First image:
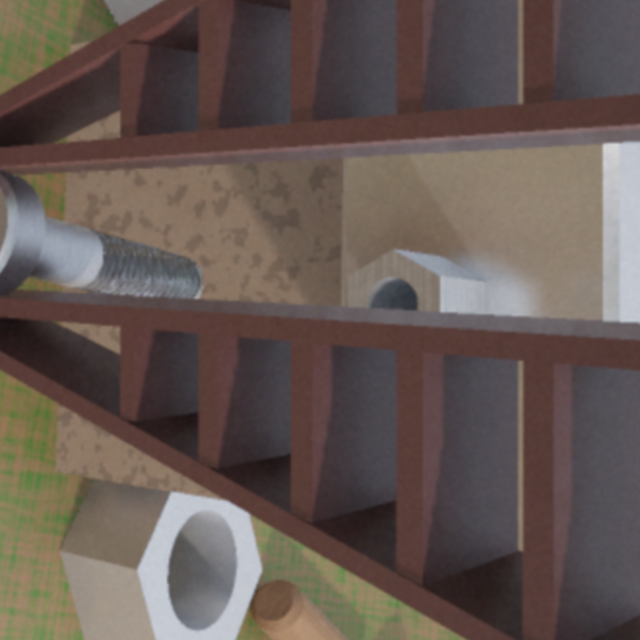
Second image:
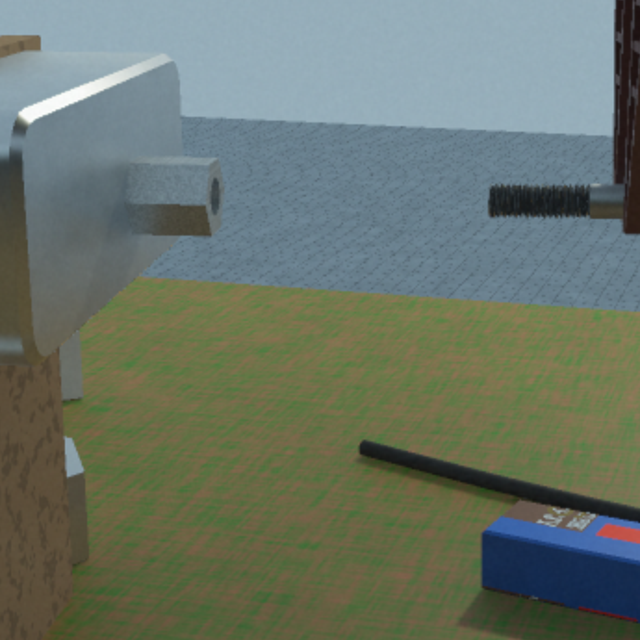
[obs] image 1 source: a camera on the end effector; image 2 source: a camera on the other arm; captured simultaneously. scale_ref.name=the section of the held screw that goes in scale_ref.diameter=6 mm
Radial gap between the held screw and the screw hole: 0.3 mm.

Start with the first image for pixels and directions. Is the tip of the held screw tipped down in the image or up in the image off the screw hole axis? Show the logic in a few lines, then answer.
Tip at [179, 283]
20 mm back along its center line: [58, 252]
If it were straight, that would be at [52, 271]
The difference has a component of 20.0 px up in the image
At about 10.62 px/mm, that's 20.0 / 10.62 = 1.9 mm
Its back end leans asin(1.9 / 20) = 5° that way, so its tip points down in the image
Final answer: Down
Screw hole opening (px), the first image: [392, 302]
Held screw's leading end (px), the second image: [489, 200]
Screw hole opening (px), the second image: [215, 196]
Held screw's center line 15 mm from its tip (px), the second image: [579, 201]
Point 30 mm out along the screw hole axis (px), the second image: [392, 200]
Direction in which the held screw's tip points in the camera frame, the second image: [-0.99, -0.01, 0.14]
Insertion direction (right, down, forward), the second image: [-1.00, -0.02, 0.04]
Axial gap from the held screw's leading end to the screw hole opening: 46.4 mm
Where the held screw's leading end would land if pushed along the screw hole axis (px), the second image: [215, 195]
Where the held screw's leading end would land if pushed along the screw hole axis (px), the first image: [394, 304]
